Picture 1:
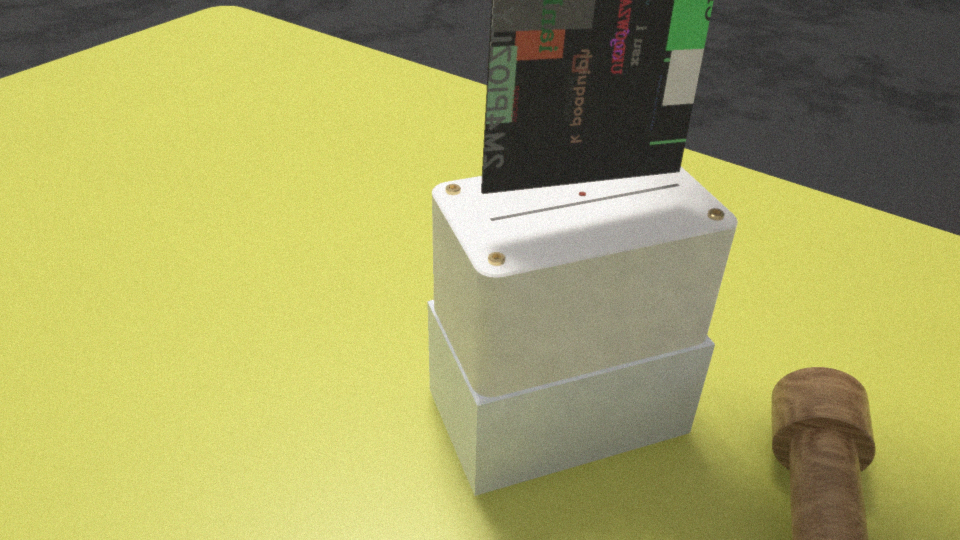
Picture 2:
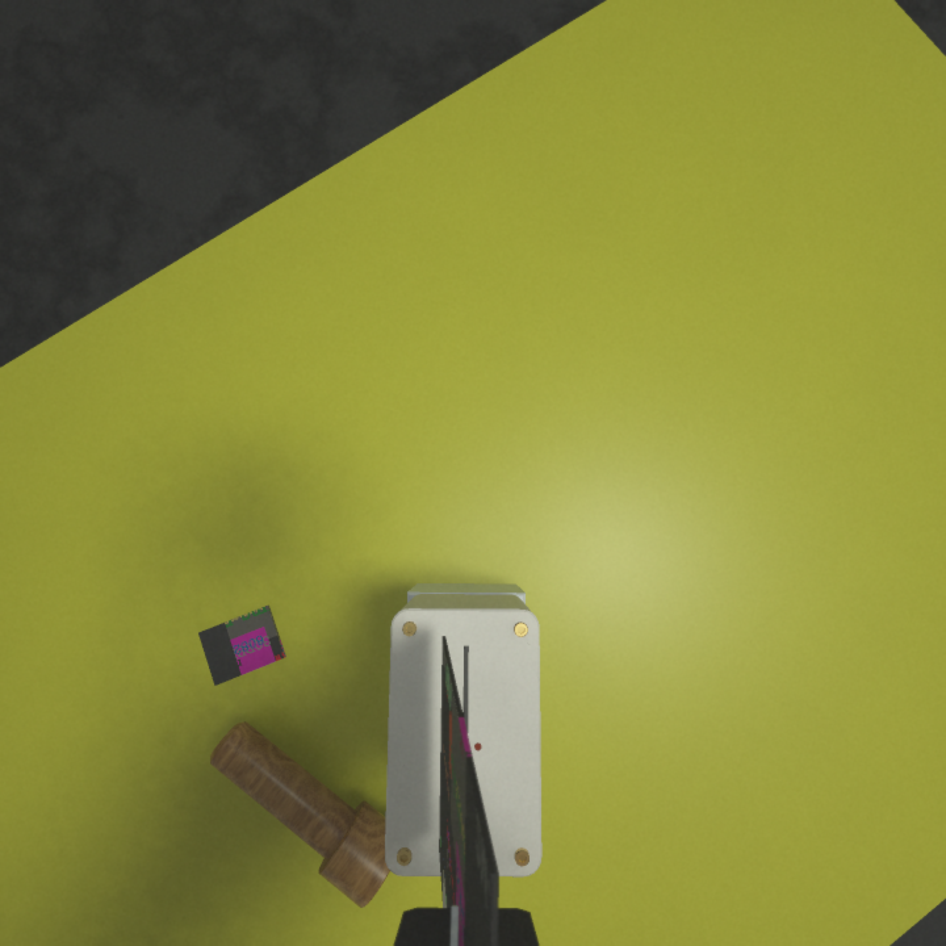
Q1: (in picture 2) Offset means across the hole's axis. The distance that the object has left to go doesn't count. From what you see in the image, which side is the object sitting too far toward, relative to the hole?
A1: The left

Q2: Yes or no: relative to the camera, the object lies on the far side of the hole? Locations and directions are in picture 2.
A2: No

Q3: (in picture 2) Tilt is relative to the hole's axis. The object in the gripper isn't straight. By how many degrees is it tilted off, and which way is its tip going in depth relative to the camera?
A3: 4°, tip toward the camera

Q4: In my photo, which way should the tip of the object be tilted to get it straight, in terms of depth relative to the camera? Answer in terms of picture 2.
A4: Away from the camera

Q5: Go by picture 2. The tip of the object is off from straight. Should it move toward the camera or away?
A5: away

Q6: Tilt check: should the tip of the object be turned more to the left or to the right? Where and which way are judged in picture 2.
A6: right

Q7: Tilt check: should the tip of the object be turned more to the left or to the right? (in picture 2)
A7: right
